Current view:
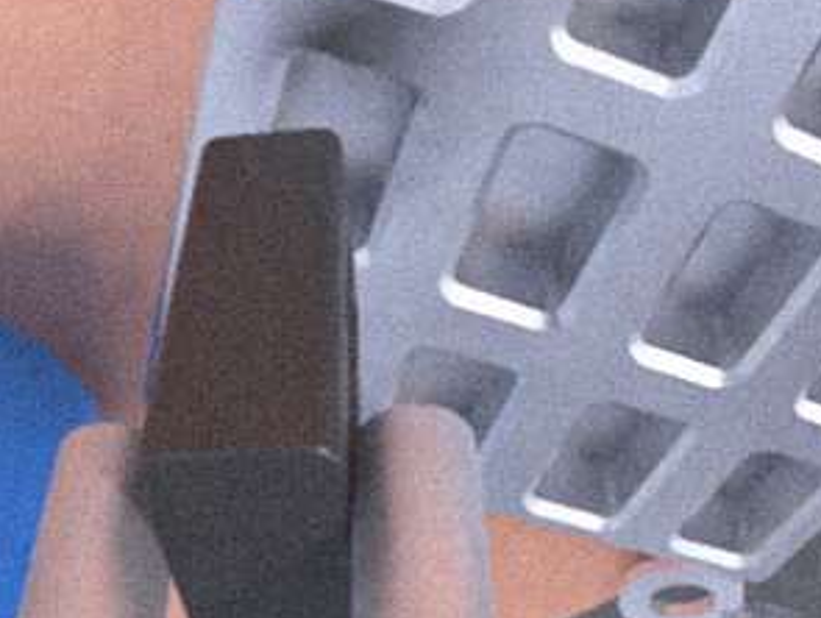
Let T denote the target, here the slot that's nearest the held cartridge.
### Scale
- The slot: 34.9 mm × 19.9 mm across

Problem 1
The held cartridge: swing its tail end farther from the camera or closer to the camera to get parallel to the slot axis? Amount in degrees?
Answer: 7° farther
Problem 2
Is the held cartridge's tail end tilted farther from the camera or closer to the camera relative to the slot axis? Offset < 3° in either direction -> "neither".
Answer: Closer
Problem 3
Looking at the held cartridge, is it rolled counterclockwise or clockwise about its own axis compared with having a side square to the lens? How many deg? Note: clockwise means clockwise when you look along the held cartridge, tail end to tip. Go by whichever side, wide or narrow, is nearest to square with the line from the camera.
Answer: 11° counterclockwise
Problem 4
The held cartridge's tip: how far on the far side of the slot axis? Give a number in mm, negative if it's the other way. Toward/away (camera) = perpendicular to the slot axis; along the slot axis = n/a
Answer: 1.8
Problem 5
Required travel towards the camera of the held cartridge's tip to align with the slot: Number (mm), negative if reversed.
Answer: 1.8
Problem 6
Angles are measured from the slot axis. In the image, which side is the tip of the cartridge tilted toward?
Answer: Left
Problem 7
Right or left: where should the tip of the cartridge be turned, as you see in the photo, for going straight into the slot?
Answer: right
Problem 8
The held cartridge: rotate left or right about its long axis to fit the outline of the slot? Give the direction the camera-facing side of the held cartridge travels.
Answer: Right
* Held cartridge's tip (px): (283, 234)
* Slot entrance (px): (326, 167)
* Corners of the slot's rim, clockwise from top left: (288, 55), (421, 95), (359, 264), (244, 231)
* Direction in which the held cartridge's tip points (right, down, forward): [0.00, -0.70, 0.72]
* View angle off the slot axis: 37°
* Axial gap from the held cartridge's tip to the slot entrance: 16.0 mm
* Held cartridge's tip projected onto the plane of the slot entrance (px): (304, 170)
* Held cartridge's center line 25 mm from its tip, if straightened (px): (244, 359)
